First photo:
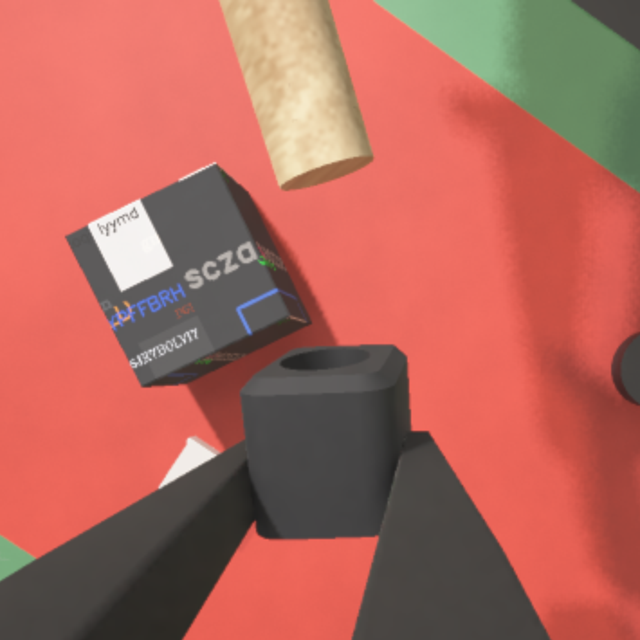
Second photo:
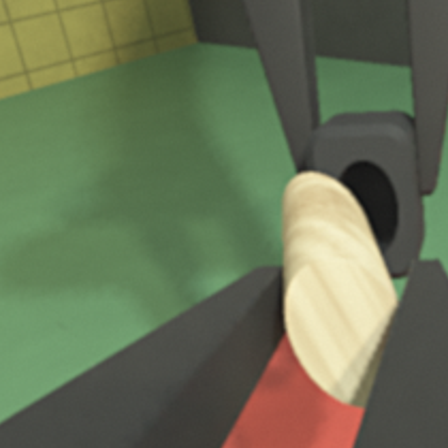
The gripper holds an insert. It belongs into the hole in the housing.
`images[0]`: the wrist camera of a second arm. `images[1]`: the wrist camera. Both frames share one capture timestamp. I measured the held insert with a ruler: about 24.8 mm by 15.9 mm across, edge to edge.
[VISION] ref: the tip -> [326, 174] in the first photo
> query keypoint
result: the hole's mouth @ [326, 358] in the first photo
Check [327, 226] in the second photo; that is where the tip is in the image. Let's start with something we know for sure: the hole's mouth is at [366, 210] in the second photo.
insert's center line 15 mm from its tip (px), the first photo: [298, 81]
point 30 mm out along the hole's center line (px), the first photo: [311, 188]
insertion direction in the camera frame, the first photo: [0.04, 0.97, 0.25]
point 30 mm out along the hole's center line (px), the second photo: [347, 243]
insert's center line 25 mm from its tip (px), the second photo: [334, 259]
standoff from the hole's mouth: 32 mm
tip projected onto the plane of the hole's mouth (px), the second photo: [350, 193]
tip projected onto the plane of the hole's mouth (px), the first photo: [341, 361]
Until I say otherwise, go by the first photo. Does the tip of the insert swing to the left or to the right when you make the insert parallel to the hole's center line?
left
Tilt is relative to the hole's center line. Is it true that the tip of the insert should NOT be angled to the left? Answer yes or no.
no
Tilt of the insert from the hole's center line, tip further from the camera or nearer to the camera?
nearer
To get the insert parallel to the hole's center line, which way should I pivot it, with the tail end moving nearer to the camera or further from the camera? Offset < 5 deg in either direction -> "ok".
ok
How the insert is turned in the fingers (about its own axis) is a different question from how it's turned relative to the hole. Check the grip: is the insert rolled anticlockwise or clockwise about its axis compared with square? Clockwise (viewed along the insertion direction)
anticlockwise
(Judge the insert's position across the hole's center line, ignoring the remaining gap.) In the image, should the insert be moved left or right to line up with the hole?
Left
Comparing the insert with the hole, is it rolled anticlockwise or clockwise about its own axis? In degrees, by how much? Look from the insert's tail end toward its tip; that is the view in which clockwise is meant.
23 deg anticlockwise
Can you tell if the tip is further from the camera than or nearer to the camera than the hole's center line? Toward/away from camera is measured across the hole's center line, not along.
nearer
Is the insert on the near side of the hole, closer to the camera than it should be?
Yes
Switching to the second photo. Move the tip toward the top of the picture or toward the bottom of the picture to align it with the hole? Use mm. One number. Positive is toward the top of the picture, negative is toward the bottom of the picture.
-4
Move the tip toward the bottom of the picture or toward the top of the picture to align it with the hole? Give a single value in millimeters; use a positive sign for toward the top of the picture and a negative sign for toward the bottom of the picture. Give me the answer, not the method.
-4
